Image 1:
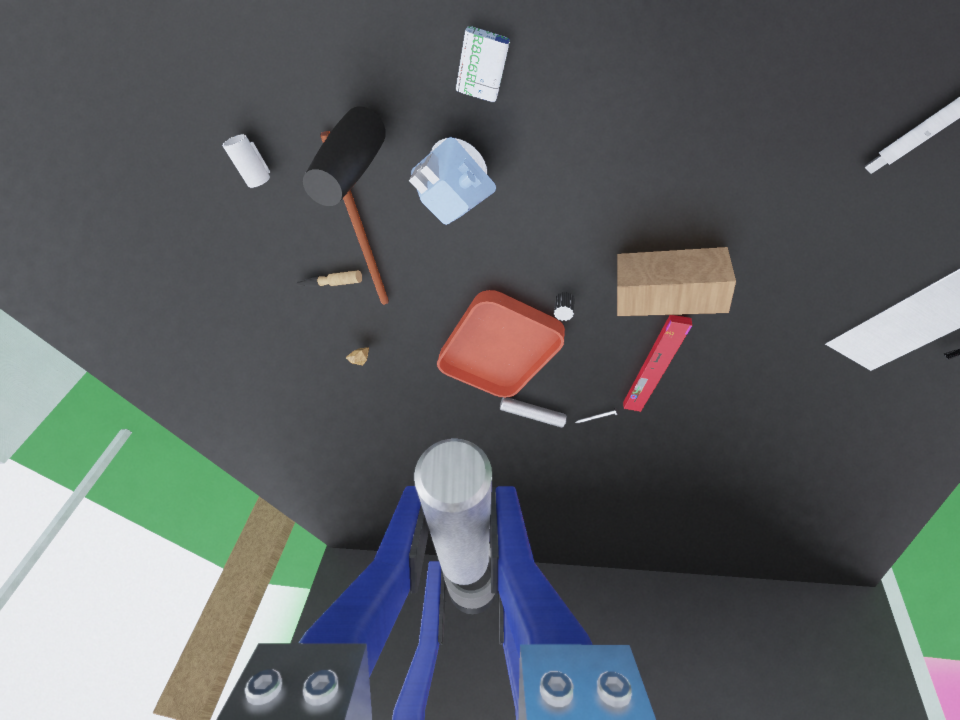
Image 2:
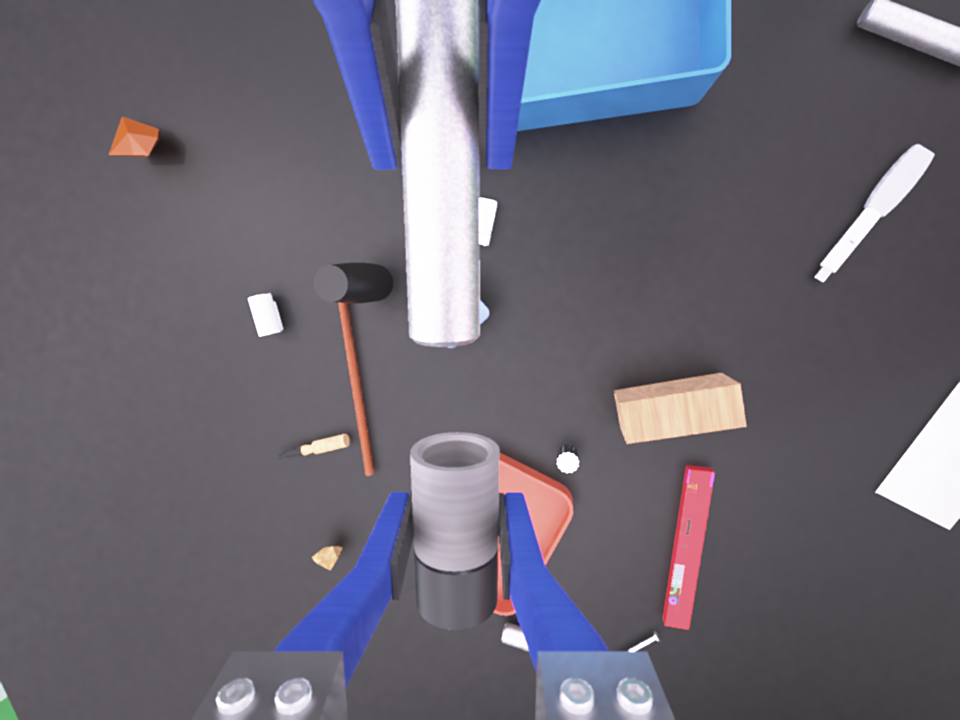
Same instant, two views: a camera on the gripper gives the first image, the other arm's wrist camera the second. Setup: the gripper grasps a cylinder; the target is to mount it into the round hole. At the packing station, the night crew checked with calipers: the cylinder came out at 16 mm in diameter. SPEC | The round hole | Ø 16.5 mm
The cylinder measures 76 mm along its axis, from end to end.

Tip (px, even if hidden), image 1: (464, 559)
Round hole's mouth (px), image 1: (471, 566)
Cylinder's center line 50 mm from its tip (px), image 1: (458, 511)
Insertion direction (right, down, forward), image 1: [0.00, 0.57, 0.82]
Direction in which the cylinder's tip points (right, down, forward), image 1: [0.00, 0.58, 0.82]
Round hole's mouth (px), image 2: (455, 449)
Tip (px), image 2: (445, 340)
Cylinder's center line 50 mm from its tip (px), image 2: (439, 98)
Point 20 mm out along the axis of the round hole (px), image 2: (454, 373)
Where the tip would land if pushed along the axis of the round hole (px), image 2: (447, 456)
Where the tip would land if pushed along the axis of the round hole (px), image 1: (466, 576)

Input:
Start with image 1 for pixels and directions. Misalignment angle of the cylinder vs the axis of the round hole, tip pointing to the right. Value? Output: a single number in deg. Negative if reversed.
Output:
0

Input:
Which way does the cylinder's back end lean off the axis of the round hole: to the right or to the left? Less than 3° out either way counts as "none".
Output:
none

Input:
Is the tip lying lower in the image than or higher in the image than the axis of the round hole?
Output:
Lower

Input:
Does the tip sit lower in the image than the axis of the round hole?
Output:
Yes

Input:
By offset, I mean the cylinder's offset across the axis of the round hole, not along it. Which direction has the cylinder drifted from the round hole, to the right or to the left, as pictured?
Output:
It has drifted to the left.

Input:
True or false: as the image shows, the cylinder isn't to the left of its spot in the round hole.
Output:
False
